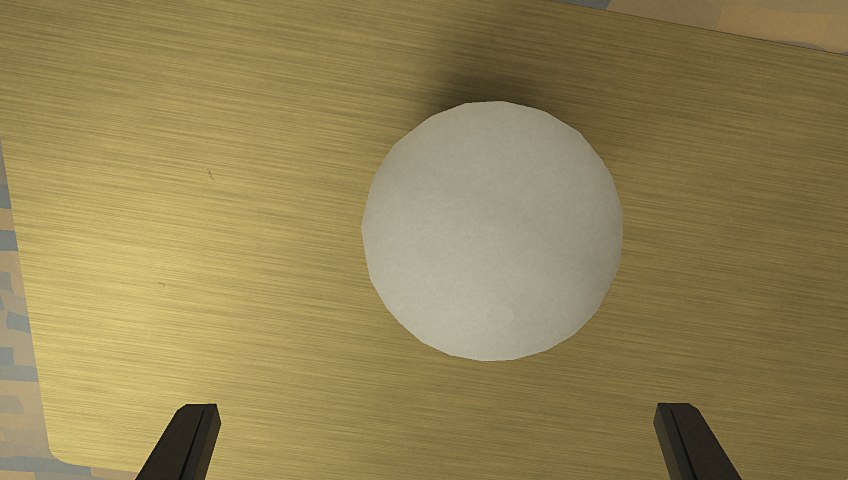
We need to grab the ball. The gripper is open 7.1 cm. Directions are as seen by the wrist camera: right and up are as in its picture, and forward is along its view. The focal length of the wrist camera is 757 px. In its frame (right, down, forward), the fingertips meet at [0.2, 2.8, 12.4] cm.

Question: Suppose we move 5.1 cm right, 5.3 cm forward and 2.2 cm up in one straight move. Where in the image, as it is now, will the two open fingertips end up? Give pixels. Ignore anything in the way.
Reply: [500, 268] and [807, 267]

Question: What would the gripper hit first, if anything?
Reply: The ball

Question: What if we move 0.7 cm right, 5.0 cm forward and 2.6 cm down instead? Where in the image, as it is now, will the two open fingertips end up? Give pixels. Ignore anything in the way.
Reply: [308, 475] and [618, 474]
